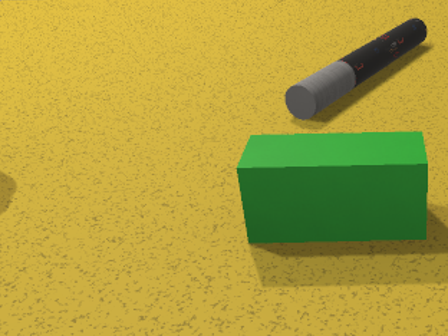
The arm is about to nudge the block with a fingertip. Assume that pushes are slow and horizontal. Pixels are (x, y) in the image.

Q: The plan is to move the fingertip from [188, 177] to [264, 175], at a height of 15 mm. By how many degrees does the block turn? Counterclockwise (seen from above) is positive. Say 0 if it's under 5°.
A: 0
